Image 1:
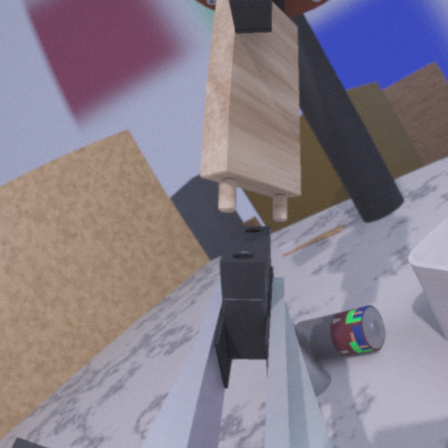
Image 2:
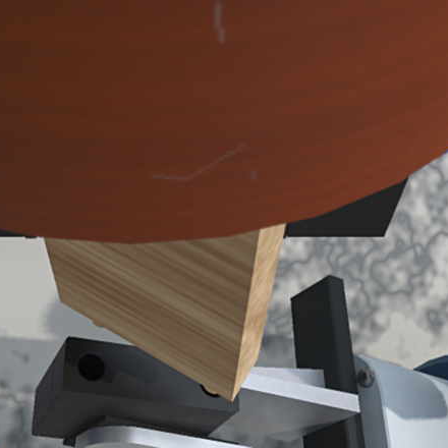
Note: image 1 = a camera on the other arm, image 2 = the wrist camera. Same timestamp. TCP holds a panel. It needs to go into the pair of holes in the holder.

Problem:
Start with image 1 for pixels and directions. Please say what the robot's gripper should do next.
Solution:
Swing the panel's rear end 20° towards the camera, pivoting on its tip. Turn it 32° counterclockwise, as seen from its rear end. Shift the panel 2.3 mm left and 1.3 mm towards the camera. Then slide it straight in.
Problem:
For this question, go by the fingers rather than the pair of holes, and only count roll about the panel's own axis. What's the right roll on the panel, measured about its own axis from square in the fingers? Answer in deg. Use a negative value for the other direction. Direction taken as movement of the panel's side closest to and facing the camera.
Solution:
-32
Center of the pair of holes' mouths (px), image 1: (249, 241)
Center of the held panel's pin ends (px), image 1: (256, 216)
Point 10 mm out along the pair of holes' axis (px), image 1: (248, 205)
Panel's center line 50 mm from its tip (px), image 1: (258, 63)
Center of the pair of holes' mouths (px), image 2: (154, 374)
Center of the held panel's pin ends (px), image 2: (157, 349)
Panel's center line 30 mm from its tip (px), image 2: (153, 273)
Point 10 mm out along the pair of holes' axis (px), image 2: (171, 354)
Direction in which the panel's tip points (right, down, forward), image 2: [0.00, 0.55, 0.84]
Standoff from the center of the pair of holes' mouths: 6.6 mm
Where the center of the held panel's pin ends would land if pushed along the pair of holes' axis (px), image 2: (146, 363)
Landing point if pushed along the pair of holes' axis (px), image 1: (257, 239)
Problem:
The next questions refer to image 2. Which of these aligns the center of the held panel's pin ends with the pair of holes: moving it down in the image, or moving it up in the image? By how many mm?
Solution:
Down, 2.1 mm
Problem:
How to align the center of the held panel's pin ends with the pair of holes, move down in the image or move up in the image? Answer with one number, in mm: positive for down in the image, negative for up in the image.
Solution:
2.1
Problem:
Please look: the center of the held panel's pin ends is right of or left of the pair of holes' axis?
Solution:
Left
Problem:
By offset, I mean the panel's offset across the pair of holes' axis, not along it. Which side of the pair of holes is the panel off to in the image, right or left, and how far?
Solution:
Left, 1.6 mm
